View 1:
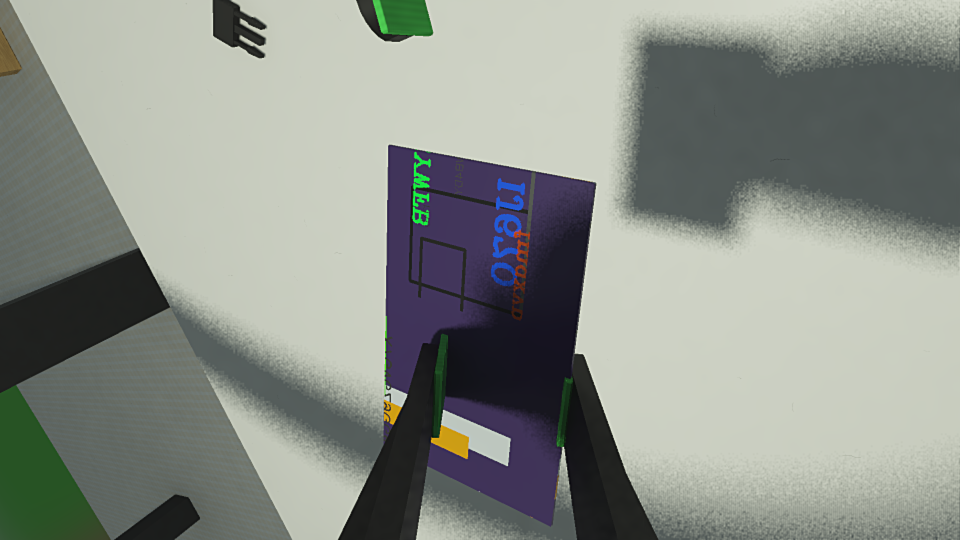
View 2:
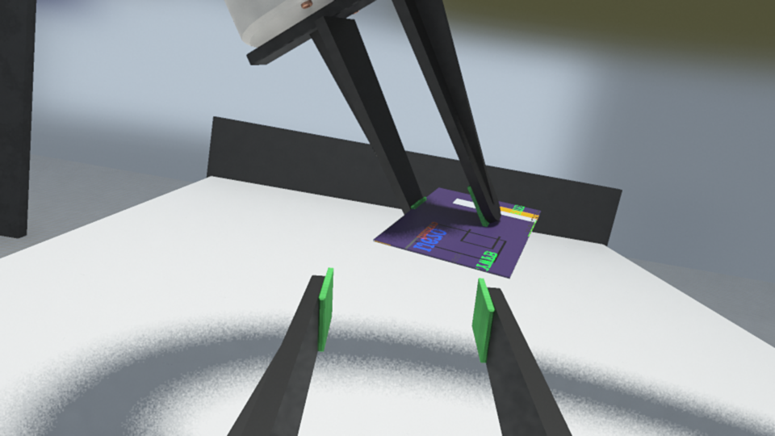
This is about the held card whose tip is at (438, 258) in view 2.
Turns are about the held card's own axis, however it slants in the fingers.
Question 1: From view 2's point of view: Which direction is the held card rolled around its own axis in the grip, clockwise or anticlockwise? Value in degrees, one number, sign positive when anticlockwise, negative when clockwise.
-32
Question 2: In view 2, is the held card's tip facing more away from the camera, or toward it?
toward
